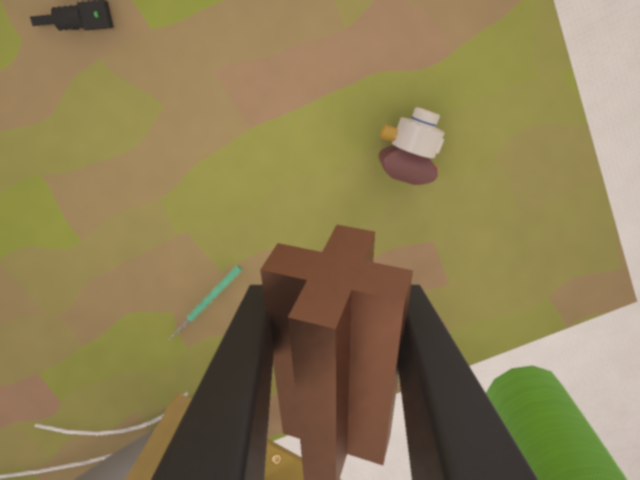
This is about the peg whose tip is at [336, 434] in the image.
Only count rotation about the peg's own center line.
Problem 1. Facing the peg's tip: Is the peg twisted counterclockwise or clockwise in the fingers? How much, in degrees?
counterclockwise, 19°

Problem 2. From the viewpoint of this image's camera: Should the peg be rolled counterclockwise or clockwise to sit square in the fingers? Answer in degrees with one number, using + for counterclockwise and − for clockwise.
19

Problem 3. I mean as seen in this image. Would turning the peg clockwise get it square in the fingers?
no
